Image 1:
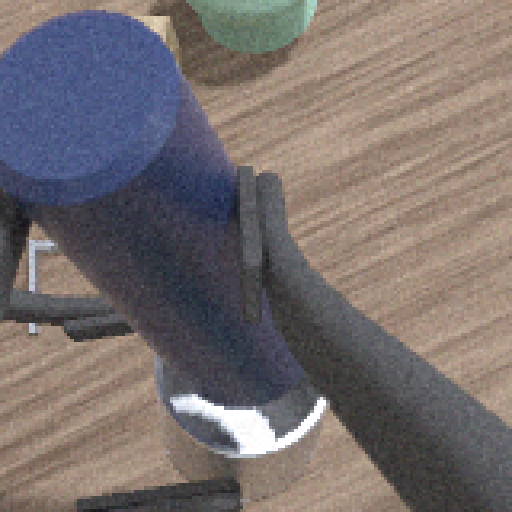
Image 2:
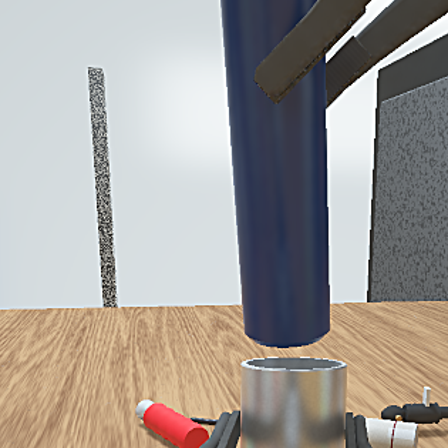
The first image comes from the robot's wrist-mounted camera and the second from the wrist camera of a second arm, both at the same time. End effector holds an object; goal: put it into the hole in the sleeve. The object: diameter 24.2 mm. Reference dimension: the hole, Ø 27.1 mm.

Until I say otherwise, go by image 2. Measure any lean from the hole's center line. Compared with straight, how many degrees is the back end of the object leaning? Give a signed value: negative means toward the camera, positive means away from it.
-14°

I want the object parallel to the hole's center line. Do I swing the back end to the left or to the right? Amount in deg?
3 degrees right

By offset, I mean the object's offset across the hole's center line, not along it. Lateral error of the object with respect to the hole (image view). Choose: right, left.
Left

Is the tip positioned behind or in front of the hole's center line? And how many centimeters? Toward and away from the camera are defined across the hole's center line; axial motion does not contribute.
0.0 cm

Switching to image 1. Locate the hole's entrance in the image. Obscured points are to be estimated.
(244, 364)

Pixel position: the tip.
(244, 338)

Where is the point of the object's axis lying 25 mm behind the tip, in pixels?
(206, 285)

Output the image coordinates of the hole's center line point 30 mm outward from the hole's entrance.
(248, 304)

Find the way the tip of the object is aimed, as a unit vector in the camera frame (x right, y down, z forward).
[0.28, 0.48, 0.83]

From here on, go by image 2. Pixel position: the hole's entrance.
(294, 363)

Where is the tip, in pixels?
(287, 335)

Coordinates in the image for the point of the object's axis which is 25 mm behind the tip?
(283, 246)

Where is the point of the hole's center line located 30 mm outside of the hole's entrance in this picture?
(295, 255)

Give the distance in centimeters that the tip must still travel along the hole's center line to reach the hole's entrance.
0.8 cm

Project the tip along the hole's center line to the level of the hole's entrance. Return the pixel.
(287, 362)

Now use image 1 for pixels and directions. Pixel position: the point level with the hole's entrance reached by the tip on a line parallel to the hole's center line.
(243, 352)
